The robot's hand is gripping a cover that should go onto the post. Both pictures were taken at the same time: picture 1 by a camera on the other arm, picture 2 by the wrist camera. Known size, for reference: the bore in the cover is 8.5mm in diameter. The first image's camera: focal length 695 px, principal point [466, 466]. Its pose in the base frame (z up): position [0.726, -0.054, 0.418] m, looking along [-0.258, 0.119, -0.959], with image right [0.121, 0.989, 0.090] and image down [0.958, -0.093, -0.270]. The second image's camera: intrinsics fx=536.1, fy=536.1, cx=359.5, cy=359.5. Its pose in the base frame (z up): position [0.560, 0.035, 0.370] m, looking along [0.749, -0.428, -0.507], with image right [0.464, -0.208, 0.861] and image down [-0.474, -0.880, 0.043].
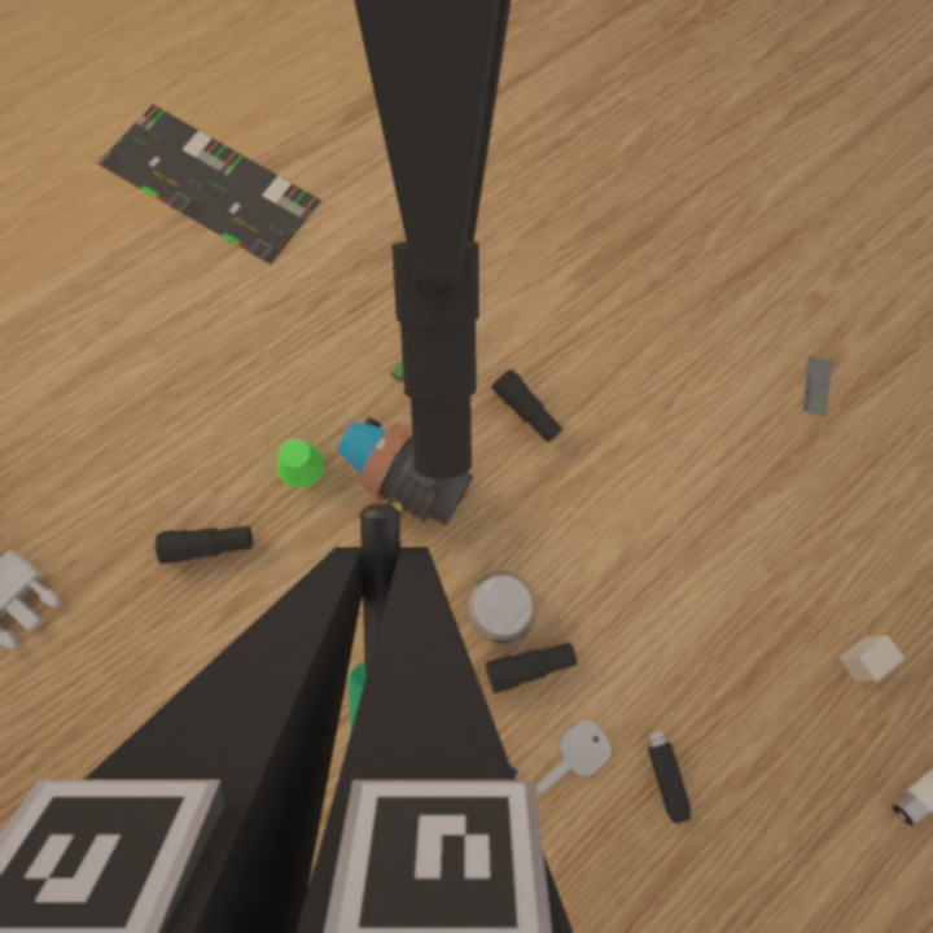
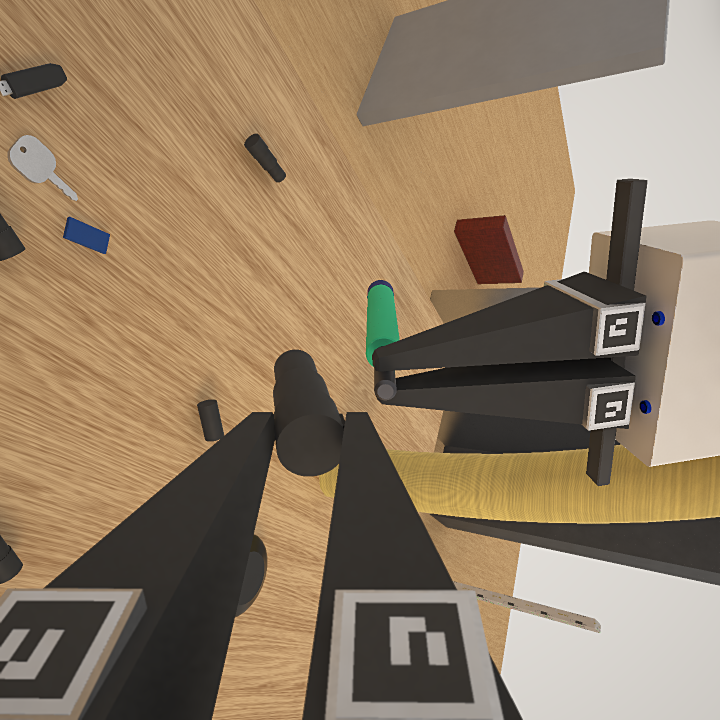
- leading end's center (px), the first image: [443, 466]
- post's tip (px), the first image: [379, 507]
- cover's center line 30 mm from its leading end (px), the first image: [438, 341]
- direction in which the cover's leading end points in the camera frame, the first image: [0.02, 0.91, 0.42]
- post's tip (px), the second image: [385, 391]
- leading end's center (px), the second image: [294, 368]
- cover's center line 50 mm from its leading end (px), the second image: [312, 445]
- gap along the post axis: 2 mm
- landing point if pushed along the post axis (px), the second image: [295, 366]
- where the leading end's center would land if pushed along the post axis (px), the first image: [443, 473]
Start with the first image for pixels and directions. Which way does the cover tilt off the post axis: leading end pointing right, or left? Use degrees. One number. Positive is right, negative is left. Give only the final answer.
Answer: 2
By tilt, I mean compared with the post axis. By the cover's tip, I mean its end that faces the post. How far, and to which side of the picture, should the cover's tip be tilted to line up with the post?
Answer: 2° to the left
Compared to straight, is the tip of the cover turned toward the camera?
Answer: No
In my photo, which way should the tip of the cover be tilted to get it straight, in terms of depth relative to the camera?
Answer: Toward the camera
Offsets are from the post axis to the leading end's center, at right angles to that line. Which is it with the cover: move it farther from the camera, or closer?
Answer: Move it closer to the camera, 29 mm.
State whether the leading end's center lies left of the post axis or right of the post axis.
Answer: right
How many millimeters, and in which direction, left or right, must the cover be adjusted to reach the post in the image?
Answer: 14 mm, left
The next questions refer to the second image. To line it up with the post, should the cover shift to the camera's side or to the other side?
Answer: the other side
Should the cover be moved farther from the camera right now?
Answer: Yes
